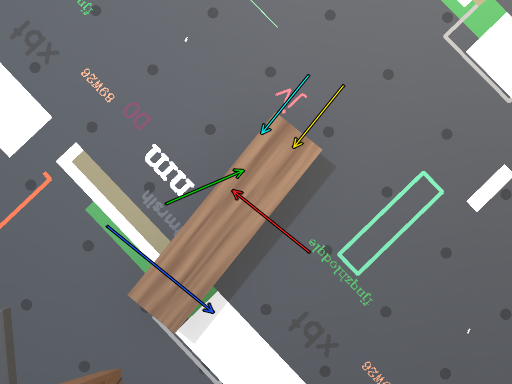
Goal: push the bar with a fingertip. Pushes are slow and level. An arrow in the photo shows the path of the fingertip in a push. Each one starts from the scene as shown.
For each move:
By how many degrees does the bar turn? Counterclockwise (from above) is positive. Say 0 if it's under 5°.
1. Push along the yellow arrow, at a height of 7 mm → 0
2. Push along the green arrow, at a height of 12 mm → -11
